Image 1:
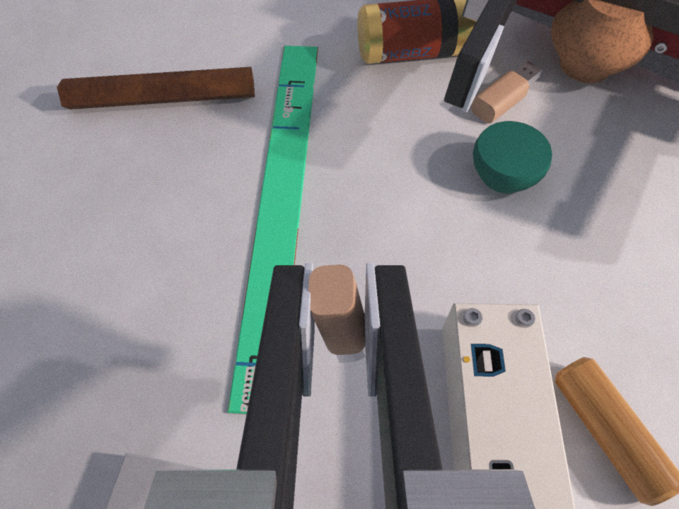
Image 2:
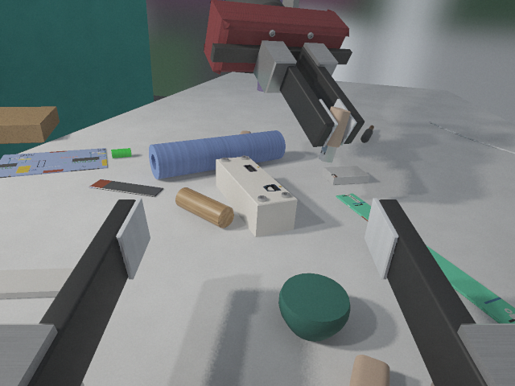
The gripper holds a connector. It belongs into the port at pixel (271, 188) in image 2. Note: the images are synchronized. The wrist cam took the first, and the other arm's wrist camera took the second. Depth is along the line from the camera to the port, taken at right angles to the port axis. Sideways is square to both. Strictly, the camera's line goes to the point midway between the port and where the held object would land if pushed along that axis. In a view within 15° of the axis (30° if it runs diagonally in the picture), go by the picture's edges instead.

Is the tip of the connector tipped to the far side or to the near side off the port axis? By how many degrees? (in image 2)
Near side, 4°
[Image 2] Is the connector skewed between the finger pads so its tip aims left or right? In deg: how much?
Left, 9°
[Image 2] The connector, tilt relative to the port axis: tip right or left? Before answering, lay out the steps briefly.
Tip at [324, 160]
30 mm back along its center line: [337, 118]
If it were straight, that would be at [331, 118]
The difference has a component of 6.6 px right
At about 1.53 px/mm, that's 6.6 / 1.53 = 4.3 mm
Its rear end leans asin(4.3 / 30) = 8° that way, so its tip points left
=> Left
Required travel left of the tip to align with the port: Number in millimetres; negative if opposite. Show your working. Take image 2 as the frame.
Tip at [324, 160], port at [271, 188]
Gap along the axis ≈ 14.5 mm
Pushed straight in, it lands at [321, 179]
Its miss has a component of 48.9 px right
Scale that way ≈ 1.45 px/mm
Offset = 48.9 / 1.45 = 33.7 mm
=> 33.7
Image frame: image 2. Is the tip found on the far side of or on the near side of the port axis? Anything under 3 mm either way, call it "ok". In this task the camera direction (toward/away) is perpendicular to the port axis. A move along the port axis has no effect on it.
Far side
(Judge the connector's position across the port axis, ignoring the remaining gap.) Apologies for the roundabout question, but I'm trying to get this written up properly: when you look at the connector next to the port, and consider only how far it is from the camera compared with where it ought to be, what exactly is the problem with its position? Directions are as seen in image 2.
It's too far from the camera
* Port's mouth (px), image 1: [488, 360]
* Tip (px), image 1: [352, 348]
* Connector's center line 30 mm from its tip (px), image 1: [335, 301]
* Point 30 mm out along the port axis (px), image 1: [515, 321]
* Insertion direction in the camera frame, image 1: [0.00, 0.50, 0.87]
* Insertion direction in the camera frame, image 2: [-0.06, 0.90, 0.44]
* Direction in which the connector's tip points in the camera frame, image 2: [-0.21, 0.89, 0.40]
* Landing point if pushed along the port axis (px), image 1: [351, 365]
